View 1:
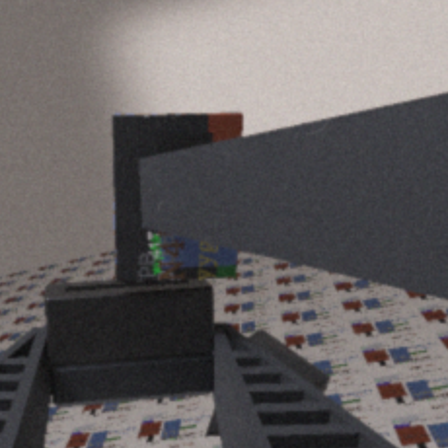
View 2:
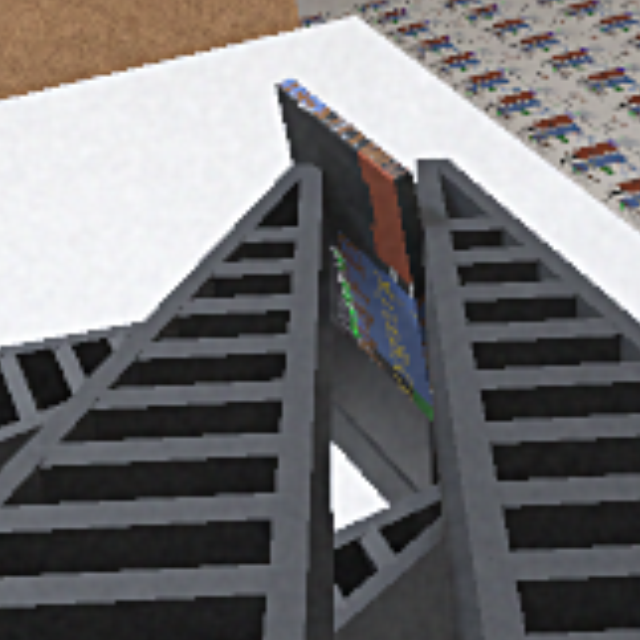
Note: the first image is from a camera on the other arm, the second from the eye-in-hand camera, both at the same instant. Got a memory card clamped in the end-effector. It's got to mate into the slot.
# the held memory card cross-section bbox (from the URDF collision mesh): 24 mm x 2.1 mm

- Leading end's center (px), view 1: [175, 278]
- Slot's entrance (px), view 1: [127, 285]
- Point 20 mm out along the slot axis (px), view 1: [122, 188]
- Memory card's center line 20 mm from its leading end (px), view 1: [177, 178]
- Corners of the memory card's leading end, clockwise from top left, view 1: [115, 279], [233, 274], [236, 277], [116, 283]
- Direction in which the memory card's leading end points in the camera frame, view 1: [0.01, 0.94, 0.33]
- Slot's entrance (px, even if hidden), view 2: [392, 315]
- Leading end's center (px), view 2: [384, 360]
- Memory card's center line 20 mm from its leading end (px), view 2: [357, 219]
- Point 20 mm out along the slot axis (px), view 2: [381, 173]
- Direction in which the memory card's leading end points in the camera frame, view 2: [0.15, 0.84, 0.51]
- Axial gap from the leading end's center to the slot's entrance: 2 mm
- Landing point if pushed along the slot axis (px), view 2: [385, 376]
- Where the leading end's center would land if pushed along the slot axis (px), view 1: [176, 290]

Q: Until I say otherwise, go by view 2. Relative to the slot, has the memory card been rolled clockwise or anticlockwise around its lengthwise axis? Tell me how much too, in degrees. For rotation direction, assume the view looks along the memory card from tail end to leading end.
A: 1° clockwise

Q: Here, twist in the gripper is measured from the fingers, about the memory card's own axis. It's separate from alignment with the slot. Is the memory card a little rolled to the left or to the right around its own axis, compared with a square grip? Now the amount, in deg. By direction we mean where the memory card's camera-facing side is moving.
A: 30° right

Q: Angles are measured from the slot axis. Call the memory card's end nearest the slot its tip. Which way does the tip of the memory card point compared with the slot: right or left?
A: Right

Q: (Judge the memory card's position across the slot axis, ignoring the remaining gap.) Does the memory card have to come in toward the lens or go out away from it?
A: out

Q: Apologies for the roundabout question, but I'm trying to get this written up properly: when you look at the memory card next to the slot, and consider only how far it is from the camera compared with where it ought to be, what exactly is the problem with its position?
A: It's too close to the camera

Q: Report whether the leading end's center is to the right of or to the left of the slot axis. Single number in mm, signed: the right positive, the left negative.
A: -1

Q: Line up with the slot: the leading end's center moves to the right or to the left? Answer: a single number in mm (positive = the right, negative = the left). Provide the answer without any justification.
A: 1

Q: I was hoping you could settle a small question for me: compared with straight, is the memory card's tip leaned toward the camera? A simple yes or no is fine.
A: No

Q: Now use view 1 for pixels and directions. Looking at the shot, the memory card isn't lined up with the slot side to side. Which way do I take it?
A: Left

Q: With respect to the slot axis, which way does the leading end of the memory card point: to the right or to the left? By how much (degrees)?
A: 2° left

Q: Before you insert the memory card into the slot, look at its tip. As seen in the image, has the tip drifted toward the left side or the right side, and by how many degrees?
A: The left side, 2 degrees
